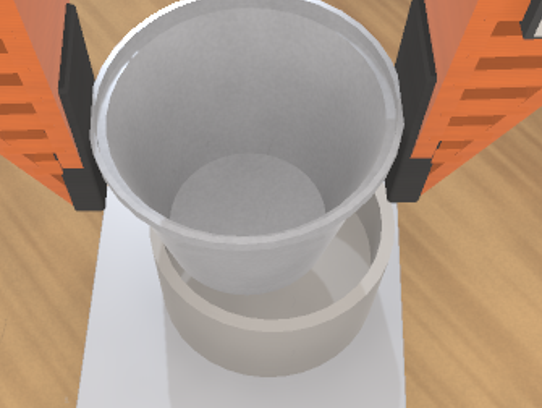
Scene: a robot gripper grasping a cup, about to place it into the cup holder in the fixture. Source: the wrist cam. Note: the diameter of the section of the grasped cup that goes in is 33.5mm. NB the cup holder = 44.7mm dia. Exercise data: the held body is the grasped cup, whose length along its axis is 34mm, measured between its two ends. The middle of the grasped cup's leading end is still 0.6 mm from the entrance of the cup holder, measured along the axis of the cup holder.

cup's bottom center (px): x=247, y=220
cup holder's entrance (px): x=271, y=220
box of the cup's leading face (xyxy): [165, 152, 330, 294]
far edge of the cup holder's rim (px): x=273, y=131
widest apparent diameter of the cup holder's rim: 219 px
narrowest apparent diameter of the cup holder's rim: 187 px
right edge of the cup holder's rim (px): x=381, y=222
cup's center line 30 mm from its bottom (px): x=244, y=123
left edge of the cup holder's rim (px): x=162, y=217
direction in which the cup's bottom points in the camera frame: [0.06, 0.36, 0.93]
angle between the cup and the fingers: 2 degrees
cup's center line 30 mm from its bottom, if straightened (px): x=248, y=120
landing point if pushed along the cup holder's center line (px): x=247, y=222
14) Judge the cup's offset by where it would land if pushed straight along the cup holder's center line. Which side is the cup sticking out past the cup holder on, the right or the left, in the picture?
left
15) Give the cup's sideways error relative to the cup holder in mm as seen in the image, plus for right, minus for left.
-4.8 mm
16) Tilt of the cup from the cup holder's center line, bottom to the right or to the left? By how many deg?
right, 1 degree
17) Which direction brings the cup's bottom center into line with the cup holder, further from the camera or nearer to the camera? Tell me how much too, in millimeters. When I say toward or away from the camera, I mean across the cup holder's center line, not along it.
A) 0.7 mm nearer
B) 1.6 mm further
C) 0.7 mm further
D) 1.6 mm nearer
C
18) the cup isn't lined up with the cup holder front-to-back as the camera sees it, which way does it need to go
back, away from the camera
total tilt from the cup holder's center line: 2 degrees
